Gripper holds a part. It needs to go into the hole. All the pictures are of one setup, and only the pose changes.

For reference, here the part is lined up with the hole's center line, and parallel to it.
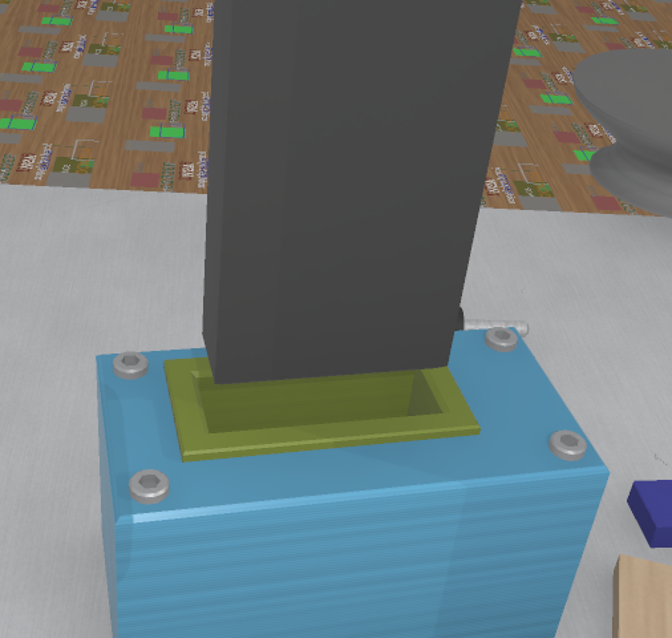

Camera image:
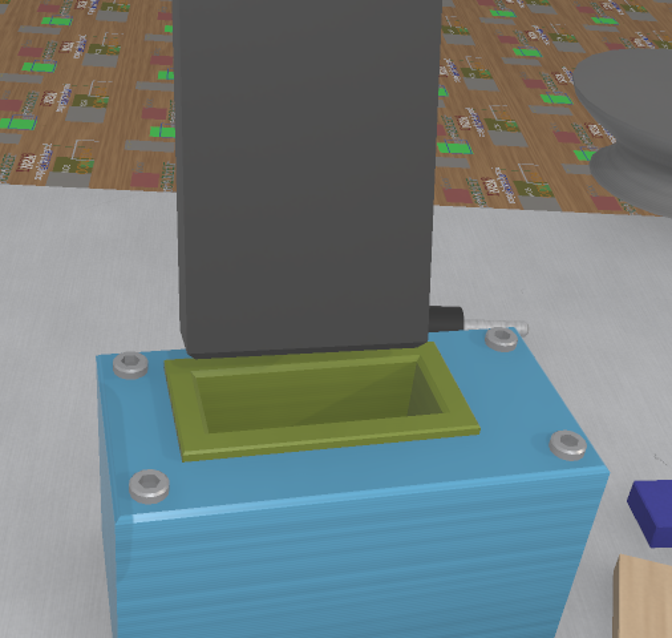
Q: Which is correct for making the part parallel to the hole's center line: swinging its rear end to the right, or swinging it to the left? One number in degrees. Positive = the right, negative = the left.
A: +5
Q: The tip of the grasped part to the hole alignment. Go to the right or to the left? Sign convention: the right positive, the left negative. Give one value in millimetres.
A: +4
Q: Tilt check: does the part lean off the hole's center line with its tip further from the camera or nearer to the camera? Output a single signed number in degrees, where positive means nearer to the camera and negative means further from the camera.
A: +19
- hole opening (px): [319, 391]
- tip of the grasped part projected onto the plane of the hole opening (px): [297, 392]
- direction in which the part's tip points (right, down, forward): [-0.01, 0.96, 0.27]
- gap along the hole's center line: 10 mm

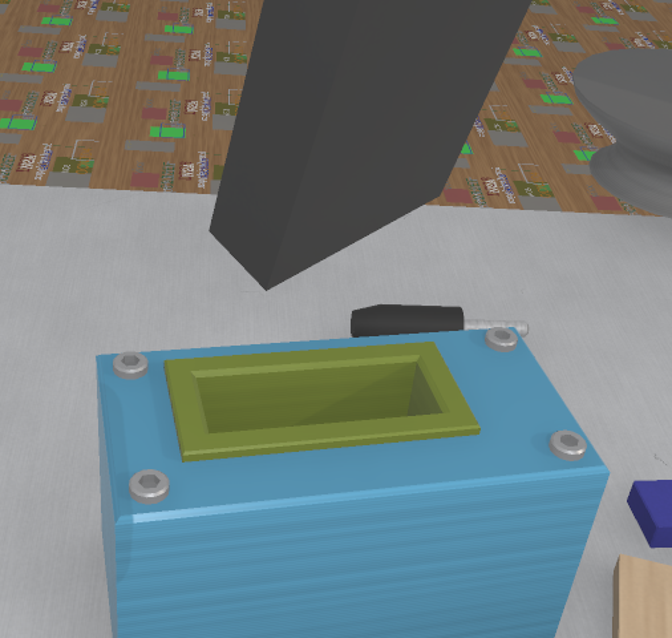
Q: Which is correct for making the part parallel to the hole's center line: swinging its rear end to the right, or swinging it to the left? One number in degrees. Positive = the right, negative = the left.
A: -10
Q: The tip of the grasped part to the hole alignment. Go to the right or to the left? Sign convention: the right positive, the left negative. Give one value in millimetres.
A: +2
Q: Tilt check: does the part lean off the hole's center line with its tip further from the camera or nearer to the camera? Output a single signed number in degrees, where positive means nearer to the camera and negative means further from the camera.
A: -16
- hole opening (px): [319, 391]
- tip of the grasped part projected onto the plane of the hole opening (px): [311, 370]
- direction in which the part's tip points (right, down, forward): [-0.24, 0.60, 0.76]
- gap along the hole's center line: 30 mm

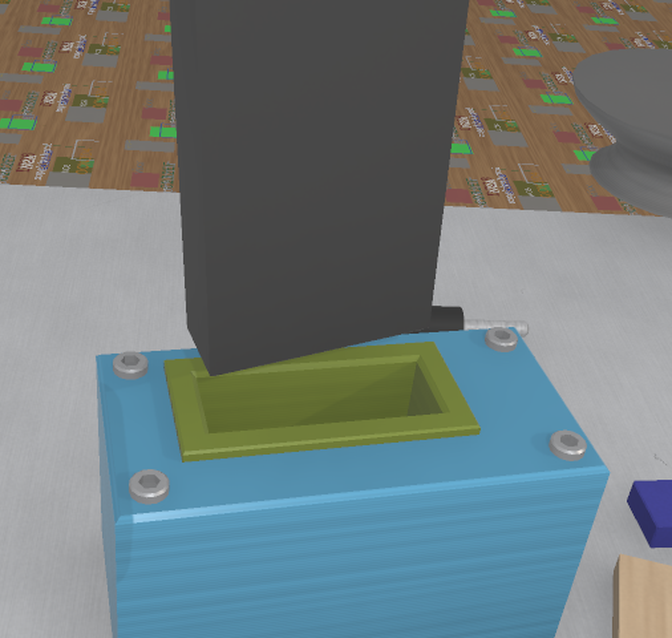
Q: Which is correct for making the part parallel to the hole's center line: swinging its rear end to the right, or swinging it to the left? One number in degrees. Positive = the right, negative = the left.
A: +3
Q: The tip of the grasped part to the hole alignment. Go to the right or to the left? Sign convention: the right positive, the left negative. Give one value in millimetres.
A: +3
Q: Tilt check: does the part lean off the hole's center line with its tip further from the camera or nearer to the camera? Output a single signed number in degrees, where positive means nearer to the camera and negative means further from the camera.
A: -3
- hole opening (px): [319, 391]
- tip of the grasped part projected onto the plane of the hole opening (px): [304, 371]
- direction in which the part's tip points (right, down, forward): [-0.03, 0.79, 0.61]
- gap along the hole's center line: 8 mm
